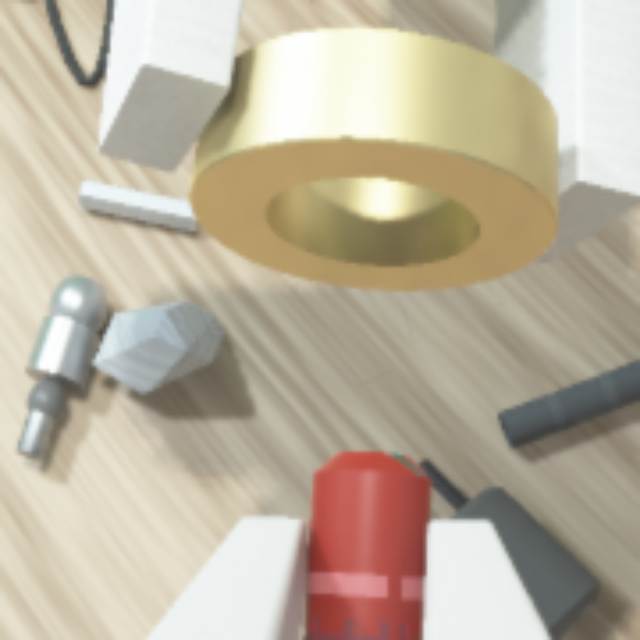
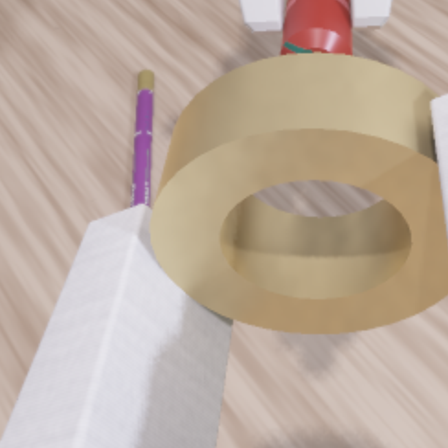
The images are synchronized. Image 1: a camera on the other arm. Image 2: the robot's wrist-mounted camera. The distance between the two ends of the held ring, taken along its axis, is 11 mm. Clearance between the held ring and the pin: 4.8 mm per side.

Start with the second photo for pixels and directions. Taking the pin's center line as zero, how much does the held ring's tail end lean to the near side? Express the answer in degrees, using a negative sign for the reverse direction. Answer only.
-5
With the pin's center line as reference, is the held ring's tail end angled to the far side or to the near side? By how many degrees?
far side, 5°
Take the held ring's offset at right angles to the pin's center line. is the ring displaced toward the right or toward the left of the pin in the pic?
toward the right
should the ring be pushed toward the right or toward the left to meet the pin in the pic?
toward the left
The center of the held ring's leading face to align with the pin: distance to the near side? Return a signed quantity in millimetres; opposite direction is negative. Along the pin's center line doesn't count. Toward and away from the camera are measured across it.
-3
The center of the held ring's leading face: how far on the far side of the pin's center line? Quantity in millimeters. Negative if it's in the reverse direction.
-3
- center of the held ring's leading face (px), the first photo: (372, 225)
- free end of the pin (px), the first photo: (373, 456)
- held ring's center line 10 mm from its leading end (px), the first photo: (380, 133)
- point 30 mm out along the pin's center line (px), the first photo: (391, 154)
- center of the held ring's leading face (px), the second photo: (319, 162)
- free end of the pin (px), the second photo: (315, 66)
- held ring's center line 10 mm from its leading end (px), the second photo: (316, 236)
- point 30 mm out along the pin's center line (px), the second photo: (306, 234)
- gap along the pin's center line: 22 mm
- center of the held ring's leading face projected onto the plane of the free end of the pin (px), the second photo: (323, 53)
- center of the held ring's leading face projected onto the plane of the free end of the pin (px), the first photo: (358, 452)
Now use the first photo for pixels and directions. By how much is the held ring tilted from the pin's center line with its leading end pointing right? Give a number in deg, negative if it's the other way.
-1
